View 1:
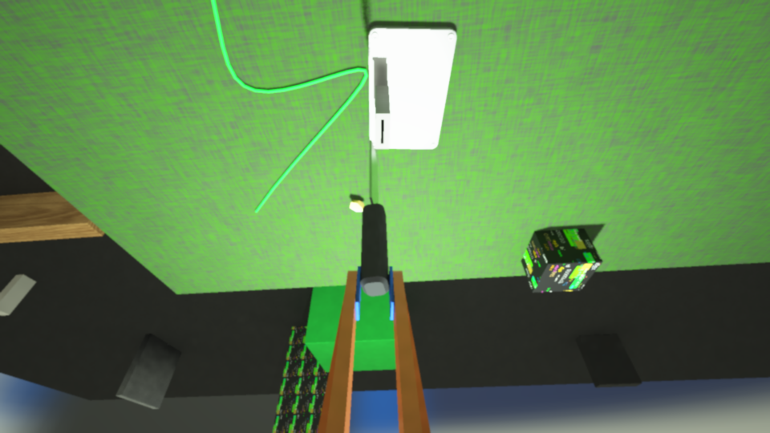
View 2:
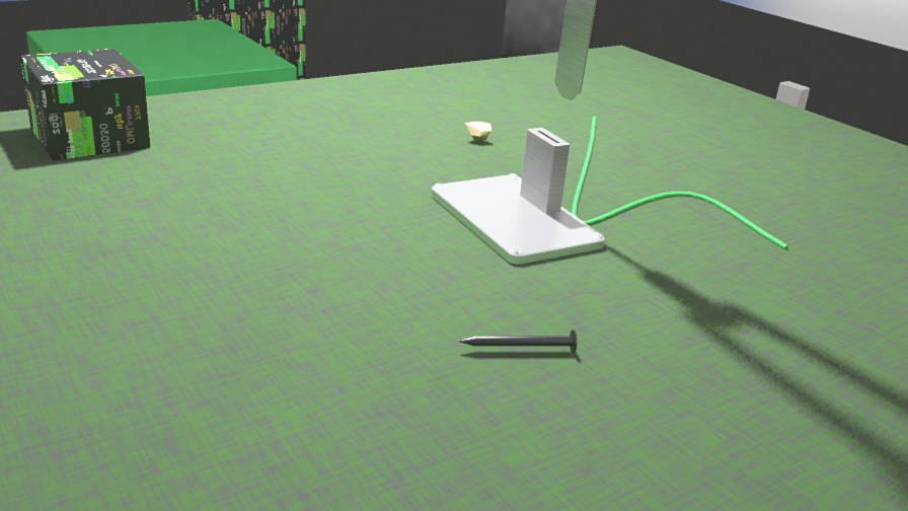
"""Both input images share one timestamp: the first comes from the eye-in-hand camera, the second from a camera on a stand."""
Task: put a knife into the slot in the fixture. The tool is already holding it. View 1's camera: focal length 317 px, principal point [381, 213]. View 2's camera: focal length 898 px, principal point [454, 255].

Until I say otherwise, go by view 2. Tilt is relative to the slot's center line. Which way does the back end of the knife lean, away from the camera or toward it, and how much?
Toward the camera, 3 degrees.
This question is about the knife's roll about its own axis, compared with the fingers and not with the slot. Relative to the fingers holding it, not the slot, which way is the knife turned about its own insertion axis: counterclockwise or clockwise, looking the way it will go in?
Counterclockwise
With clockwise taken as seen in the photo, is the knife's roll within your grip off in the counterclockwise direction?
Yes
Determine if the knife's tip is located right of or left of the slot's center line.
Right
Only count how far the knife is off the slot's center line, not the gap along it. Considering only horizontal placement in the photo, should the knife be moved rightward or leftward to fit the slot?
It should be moved leftward.
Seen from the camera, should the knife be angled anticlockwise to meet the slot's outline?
No
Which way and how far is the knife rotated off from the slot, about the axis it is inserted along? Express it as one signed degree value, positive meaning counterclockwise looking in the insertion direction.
+12°
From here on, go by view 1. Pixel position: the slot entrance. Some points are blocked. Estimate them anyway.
[382, 132]
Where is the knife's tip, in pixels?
[373, 147]
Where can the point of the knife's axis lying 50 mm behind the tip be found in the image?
[374, 187]
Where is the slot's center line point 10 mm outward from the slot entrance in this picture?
[382, 138]
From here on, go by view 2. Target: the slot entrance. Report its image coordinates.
[548, 136]
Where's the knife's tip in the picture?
[565, 98]
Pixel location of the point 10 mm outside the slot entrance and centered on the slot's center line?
[550, 122]
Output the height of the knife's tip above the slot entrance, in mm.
28.3 mm
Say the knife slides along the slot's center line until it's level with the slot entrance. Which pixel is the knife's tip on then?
[560, 137]
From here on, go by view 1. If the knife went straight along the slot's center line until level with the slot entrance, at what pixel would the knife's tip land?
[374, 127]
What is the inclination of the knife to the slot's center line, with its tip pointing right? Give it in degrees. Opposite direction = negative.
-1
